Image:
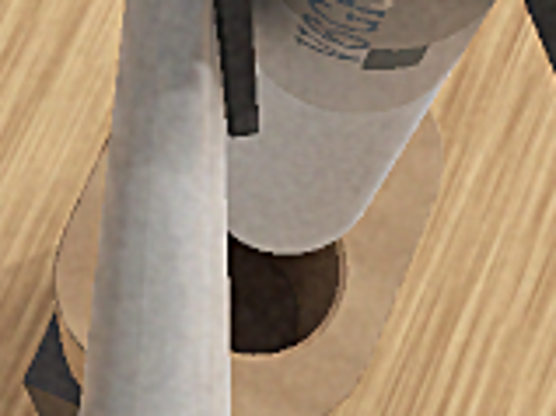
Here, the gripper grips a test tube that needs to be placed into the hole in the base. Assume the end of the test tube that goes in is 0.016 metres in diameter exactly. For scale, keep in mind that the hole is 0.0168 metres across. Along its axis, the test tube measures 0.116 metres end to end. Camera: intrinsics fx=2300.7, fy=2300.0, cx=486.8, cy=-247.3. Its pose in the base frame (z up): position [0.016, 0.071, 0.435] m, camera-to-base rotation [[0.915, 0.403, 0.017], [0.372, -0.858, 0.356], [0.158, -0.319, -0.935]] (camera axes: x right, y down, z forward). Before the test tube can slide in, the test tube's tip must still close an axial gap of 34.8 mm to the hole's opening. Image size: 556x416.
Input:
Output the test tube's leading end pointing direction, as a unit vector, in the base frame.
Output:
[0.02, -0.04, -1.00]
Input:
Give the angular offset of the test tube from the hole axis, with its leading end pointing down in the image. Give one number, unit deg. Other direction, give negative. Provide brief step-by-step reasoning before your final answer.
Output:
Leading end at [287, 164]
50 mm back along its center line: [344, 21]
If it were straight, that would be at [344, 52]
The difference has a component of 31.0 px up in the image
At about 14.51 px/mm, that's 31.0 / 14.51 = 2.1 mm
Its tail end leans asin(2.1 / 50) = 2° that way, so its leading end points down in the image
Answer: 2
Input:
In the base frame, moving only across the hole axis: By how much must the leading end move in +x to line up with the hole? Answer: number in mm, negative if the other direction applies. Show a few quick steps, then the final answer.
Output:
Move right ≈ -0.1 mm, along [0.93, 0.38, 0.00]
Move down in the image ≈ 5.5 mm, along [0.38, -0.93, 0.00]
x: -0.1 × 0.93 + 5.5 × 0.38 = 2.0 mm
Answer: 2.0
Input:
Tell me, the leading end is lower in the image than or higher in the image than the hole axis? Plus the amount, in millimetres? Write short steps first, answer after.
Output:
Leading end at [287, 164], hole at [258, 270]
Gap along the axis ≈ 34.8 mm
Pushed straight in, it lands at [261, 215]
Its miss has a component of 54.4 px up in the image
Scale that way ≈ 9.97 px/mm
Offset = 54.4 / 9.97 = 5.5 mm
Answer: Higher, 5.5 mm
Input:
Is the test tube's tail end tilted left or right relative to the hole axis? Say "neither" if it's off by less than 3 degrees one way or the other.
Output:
neither
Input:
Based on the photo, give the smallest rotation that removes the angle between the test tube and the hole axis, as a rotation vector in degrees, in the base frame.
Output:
[2, 1, 0]
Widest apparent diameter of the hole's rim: 168 px
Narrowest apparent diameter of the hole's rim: 164 px
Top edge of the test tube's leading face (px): [289, 84]
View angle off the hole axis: 7 degrees
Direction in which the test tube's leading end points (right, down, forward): [-0.16, 0.36, 0.92]
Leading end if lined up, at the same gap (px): [284, 226]
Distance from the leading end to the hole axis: 5.5 mm
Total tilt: 2 degrees
